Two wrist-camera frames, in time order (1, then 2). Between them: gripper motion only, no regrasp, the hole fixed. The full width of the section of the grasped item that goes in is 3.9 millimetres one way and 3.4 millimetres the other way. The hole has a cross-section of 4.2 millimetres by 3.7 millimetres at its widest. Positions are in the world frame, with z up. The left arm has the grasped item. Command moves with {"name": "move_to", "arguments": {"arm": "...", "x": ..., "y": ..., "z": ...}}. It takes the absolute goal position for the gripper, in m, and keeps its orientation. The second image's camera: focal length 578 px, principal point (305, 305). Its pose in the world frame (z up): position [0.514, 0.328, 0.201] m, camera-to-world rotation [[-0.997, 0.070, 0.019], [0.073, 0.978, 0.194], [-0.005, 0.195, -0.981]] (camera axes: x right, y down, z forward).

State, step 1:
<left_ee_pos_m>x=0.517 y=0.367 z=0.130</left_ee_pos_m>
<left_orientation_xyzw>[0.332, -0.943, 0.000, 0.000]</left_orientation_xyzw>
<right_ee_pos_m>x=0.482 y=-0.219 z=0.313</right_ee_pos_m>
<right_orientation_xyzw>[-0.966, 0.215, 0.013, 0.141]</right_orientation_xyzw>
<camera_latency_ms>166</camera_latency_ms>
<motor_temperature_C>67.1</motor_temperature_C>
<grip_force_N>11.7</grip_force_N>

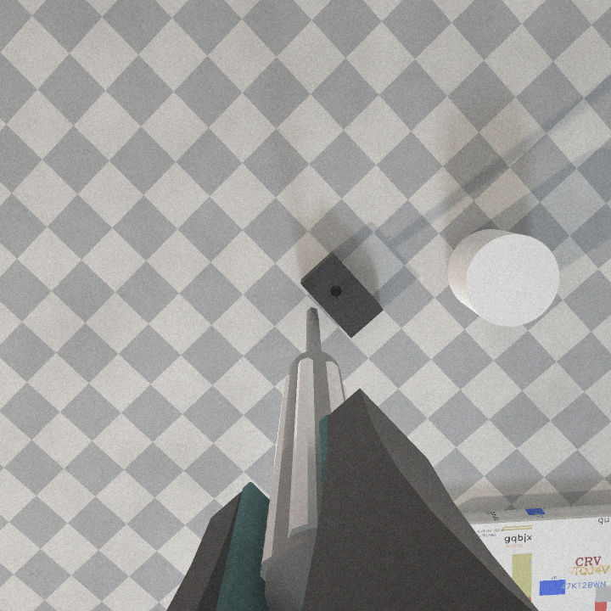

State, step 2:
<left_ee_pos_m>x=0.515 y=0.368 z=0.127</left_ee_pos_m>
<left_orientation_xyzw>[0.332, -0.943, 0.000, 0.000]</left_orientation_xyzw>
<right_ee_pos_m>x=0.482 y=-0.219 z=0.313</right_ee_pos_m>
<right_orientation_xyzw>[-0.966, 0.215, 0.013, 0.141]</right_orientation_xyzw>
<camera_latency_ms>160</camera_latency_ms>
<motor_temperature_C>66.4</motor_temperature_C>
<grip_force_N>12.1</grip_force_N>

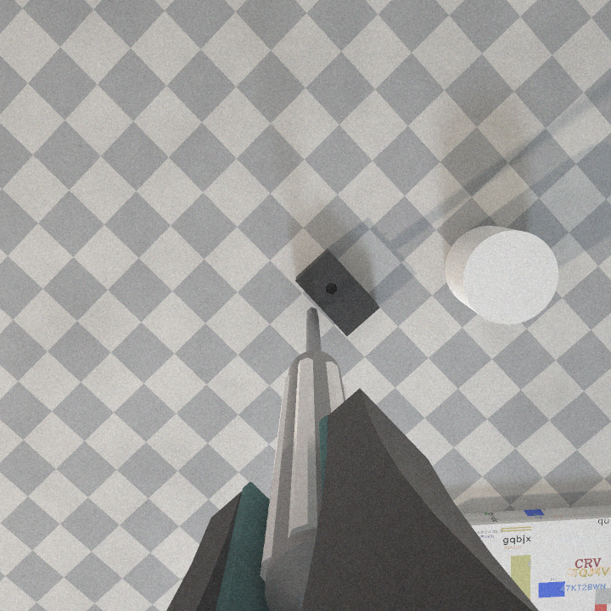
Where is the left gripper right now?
x=0.515 y=0.368 z=0.127

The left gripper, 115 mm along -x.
{"name": "move_to", "arguments": {"arm": "left", "x": 0.400, "y": 0.368, "z": 0.127}}
